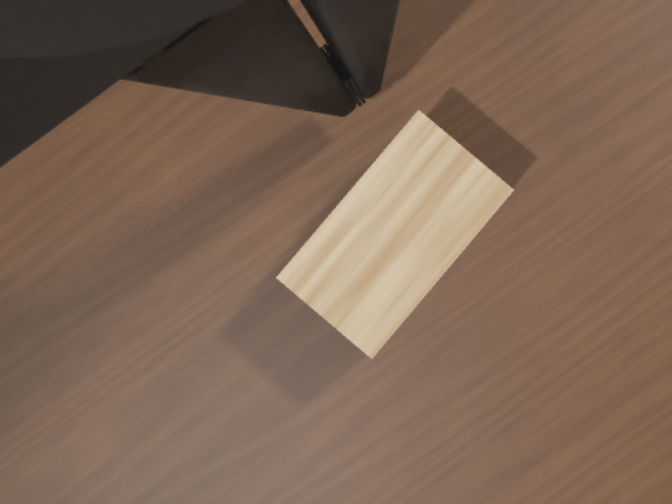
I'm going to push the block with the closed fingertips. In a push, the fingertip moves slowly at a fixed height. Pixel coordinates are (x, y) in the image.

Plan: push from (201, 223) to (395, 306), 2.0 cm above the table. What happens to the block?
It slides, and turns counterclockwise by about 50° (seen from above).
